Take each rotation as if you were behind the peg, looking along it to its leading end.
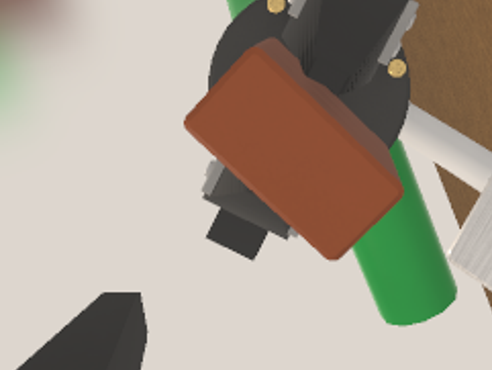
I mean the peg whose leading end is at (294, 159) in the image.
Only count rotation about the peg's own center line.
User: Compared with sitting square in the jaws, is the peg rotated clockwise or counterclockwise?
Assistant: counterclockwise
